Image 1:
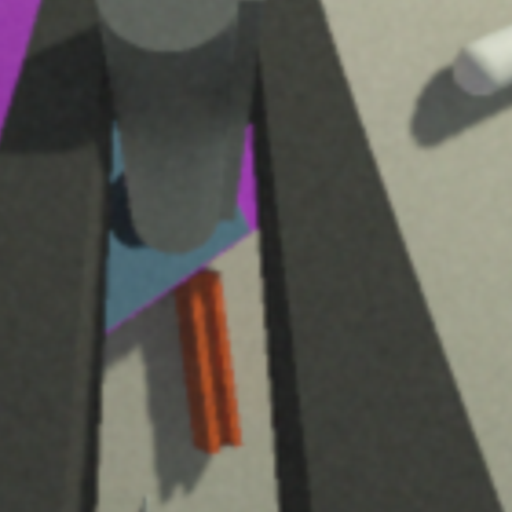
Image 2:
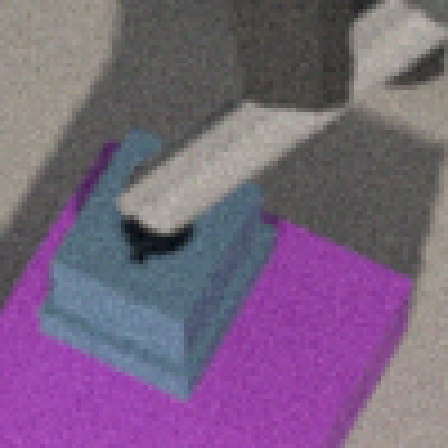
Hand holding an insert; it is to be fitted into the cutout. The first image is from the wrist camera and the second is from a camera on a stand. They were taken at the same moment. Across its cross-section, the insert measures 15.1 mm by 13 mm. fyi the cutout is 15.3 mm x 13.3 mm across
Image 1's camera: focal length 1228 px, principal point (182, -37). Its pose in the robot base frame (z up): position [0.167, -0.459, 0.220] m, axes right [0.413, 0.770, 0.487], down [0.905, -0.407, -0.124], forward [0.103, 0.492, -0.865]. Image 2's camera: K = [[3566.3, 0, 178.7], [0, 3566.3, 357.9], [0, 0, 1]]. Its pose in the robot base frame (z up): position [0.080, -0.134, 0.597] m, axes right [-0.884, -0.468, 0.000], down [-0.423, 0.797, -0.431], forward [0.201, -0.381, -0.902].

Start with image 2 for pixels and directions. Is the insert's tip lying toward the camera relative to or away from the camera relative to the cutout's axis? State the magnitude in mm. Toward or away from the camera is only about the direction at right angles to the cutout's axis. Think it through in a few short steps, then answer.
Image 2: leading end at (157, 197), cutout at (157, 224)
Image 1: leading end at (175, 210), cutout at (144, 207)
Let g be the gap along the axis, d the offset away from image 2's camera, and s the offset to the right in image 2
s ≈ -0.1 mm
In image 2 it looks 4.5 mm out along the axis: 0.46 g + 0.89 d = 4.5
In image 1 it looks 4.7 mm out along the axis: 0.46 g - 0.4 d - 0.79 s = 4.7
Solving: g = 10.0 mm, d = -0.1 mm
Final answer: 0.1 mm toward
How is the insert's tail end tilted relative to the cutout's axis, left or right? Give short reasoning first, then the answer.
Leading end at (157, 197)
50 mm back along its center line: (329, 72)
If it were straight, that would be at (155, 48)
The difference has a component of 174.4 px right
At about 6.27 px/mm, that's 174.4 / 6.27 = 27.8 mm
Its tail end leans asin(27.8 / 50) = 34° that way, so its leading end points left
Final answer: right
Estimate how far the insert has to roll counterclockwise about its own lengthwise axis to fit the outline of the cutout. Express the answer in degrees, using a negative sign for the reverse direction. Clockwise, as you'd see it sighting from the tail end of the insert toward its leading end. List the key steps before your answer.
Across its leading end, its midline runs from (141, 164) to (172, 231)
Matched to the cutout, that would run from (129, 173) to (184, 221)
So it's rolled about 32° clockwise
Final answer: +32
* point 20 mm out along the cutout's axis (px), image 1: (210, 214)
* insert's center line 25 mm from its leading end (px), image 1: (174, 160)
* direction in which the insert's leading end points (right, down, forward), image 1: [0.00, 0.43, 0.90]
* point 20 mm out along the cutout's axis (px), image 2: (157, 168)
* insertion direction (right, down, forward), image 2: [0.00, 0.43, 0.90]
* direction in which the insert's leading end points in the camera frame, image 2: [-0.56, 0.37, 0.75]
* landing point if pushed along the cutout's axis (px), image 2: (157, 224)
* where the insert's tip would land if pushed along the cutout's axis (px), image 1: (144, 206)
